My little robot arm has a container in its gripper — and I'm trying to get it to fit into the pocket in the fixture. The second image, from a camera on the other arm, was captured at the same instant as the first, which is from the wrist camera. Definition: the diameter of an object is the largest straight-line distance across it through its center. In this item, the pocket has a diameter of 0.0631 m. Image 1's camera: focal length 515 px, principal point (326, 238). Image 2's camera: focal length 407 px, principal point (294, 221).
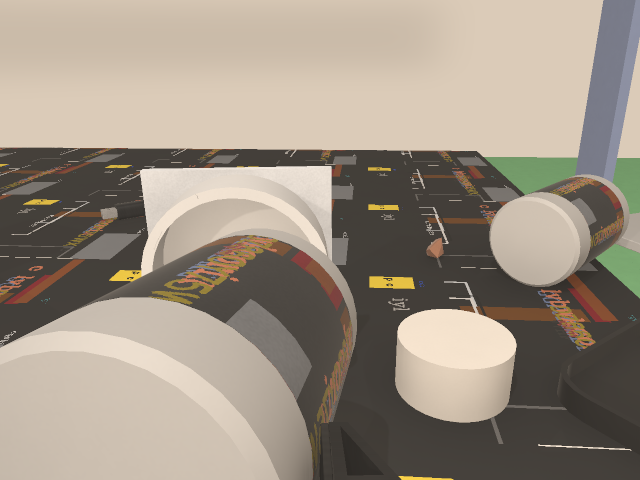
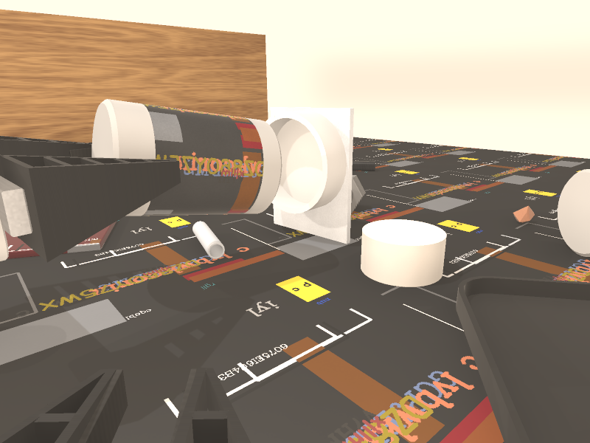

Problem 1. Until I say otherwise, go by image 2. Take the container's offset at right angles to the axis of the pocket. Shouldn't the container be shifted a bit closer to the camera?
No
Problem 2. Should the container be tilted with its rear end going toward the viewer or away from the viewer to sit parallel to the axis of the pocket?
Toward
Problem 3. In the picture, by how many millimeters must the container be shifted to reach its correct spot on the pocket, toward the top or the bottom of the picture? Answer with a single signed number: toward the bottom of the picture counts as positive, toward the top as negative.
+1 mm
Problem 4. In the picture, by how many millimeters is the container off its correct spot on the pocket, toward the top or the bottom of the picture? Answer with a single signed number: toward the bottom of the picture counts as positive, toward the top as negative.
-1 mm
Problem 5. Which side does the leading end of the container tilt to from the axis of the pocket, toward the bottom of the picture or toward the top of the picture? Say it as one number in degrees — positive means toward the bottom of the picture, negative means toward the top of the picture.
12
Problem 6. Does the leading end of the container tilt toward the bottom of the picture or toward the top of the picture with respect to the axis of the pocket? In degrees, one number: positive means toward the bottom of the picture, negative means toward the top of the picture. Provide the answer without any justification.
12
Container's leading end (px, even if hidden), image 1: (266, 317)
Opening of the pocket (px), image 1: (236, 278)
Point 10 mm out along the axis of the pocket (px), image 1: (233, 289)
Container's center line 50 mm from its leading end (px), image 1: (200, 396)
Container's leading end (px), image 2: (258, 167)
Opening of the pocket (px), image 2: (287, 164)
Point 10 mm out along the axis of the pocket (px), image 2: (277, 166)
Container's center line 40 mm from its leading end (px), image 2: (195, 163)
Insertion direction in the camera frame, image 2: [0.68, -0.23, 0.70]
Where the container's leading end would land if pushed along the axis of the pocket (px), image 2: (302, 159)
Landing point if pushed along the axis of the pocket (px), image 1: (272, 266)
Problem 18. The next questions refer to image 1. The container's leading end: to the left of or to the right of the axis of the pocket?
Right
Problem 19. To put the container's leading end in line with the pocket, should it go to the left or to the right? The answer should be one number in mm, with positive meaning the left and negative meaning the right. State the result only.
12
